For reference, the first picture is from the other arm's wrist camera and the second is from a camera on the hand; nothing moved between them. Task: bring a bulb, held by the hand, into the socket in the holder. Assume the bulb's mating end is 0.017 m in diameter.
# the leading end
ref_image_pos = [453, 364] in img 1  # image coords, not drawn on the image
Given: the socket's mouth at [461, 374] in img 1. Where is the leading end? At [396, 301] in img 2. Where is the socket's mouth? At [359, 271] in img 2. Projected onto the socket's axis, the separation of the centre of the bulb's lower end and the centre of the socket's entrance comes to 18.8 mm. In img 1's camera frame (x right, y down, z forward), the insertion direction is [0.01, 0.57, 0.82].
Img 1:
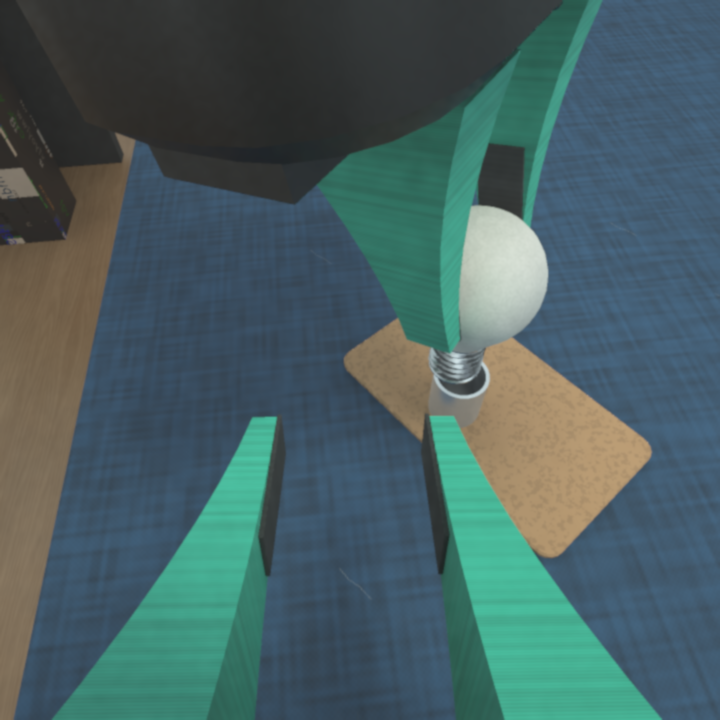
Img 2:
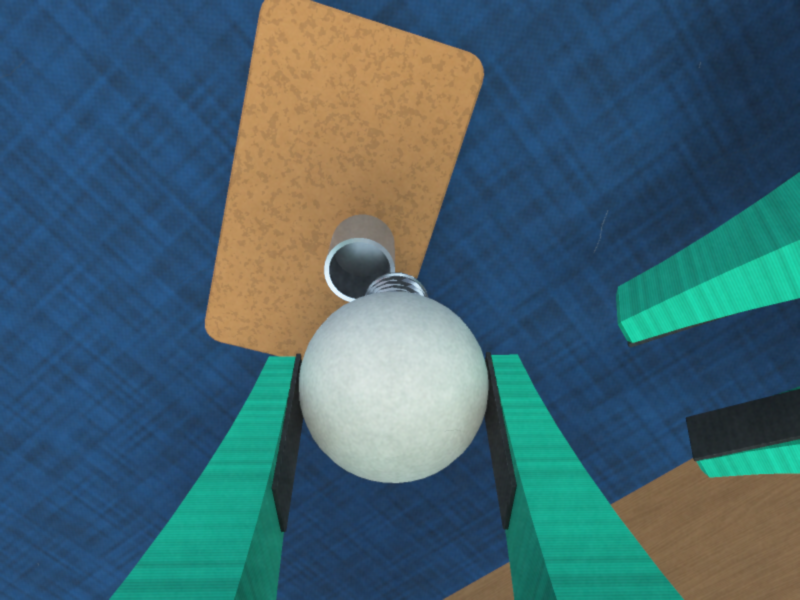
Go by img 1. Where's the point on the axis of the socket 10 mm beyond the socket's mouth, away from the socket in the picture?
[465, 358]
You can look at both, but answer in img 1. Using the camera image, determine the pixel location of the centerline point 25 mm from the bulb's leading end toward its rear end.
[466, 312]
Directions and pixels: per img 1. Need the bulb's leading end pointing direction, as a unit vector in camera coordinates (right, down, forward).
[0.00, 0.59, 0.81]
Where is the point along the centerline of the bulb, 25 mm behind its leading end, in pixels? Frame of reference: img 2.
[394, 350]
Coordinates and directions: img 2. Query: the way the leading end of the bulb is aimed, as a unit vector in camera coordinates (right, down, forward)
[0.01, -0.42, 0.91]
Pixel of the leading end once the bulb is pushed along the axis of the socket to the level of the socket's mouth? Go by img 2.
[396, 273]
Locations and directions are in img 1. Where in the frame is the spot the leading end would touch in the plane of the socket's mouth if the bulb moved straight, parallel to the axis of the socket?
[446, 394]
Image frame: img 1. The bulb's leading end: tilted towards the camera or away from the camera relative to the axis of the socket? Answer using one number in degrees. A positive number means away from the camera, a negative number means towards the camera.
-1
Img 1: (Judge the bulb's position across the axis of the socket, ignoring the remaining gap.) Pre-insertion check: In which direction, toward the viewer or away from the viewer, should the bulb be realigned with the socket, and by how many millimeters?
Away from the viewer, 9.8 mm
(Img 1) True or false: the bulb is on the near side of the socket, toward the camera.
True
